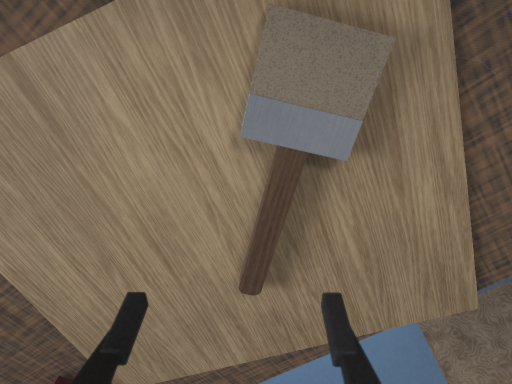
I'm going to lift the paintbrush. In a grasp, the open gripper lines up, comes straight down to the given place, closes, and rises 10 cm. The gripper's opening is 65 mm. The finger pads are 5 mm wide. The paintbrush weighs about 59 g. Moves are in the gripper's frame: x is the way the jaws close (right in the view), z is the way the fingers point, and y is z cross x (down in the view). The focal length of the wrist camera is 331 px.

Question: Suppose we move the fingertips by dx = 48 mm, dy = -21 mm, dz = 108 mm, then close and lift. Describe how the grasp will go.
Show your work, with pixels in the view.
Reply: Open fingertips: (269, 142) and (374, 142)
Their height above the table: 5 mm
Way in: a finger hits the paintbrush at (269, 142).
Answer: A finger hits the paintbrush on the way in.
